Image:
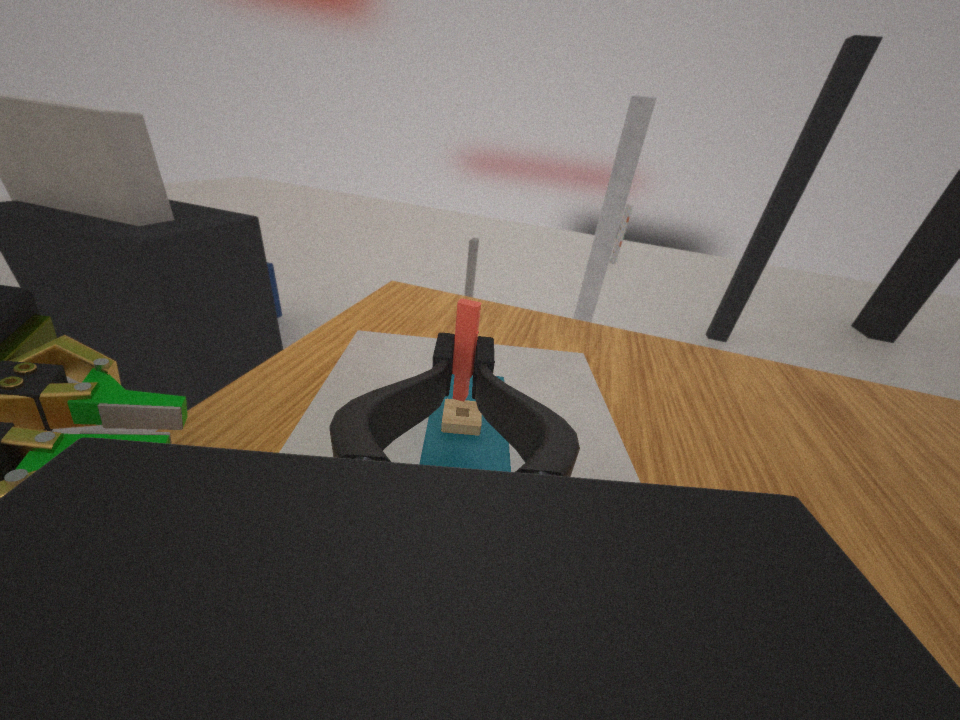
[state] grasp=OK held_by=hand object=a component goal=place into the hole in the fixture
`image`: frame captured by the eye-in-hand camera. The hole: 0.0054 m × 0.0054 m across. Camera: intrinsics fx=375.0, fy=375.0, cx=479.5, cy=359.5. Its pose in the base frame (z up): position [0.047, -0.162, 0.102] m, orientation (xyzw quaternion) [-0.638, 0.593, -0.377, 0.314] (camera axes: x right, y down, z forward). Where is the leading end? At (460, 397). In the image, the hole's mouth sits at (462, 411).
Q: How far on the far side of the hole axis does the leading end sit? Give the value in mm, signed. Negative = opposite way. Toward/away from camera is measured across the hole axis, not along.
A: -3.7
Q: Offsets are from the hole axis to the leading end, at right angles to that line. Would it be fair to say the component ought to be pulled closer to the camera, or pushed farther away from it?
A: pushed
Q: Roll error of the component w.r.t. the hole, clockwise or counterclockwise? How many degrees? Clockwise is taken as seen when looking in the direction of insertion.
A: Unclear from this view: somewhere between 41 degrees clockwise and 9 degrees clockwise. I'd look again from closer, or from another side.
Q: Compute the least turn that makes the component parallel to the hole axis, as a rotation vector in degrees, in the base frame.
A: [0, 0, 0]
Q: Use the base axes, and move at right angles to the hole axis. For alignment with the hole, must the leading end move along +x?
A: yes
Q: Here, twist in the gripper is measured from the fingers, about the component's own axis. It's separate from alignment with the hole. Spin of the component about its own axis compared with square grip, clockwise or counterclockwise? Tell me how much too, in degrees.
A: Hard to tell from this view: probably between 22 degrees clockwise and 10 degrees counterclockwise. I'd look again from closer, or from another side.
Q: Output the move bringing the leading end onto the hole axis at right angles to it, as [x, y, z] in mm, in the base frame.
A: [3.7, -1.5, 0.0]
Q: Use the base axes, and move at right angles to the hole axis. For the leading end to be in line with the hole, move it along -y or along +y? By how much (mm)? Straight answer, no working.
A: -y, 1.5 mm
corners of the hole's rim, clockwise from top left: (456, 407), (469, 408), (468, 416), (455, 415)
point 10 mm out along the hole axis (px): (464, 392)
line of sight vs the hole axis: 51 degrees
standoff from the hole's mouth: 10.2 mm
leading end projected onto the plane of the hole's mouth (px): (458, 417)
